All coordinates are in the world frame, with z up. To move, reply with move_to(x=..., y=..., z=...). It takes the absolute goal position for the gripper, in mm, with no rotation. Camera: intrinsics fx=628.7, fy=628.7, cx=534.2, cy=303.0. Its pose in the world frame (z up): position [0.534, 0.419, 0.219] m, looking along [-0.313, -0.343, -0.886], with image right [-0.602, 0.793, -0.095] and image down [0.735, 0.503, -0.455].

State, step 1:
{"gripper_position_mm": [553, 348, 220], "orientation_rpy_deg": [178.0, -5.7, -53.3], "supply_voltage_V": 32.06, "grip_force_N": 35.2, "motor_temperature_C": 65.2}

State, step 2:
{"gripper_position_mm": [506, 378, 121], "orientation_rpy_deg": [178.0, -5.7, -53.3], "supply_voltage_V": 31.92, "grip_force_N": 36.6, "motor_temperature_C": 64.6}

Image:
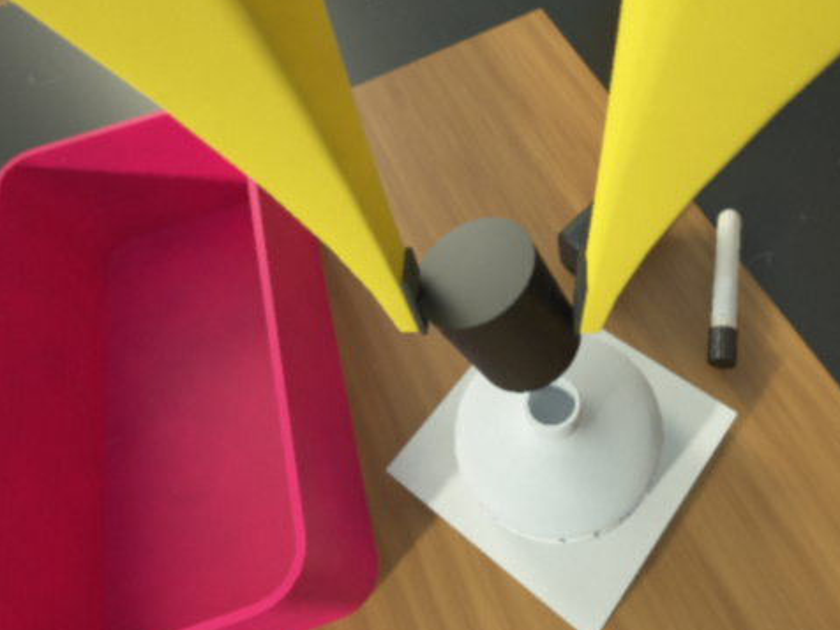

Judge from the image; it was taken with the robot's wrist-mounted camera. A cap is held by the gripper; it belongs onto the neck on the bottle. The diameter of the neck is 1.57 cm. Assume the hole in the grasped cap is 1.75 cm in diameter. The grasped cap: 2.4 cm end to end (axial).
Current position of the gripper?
[506, 378, 121]

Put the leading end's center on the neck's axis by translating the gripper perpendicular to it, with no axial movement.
move_to(x=500, y=374, z=121)

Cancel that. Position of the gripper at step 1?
[553, 348, 220]
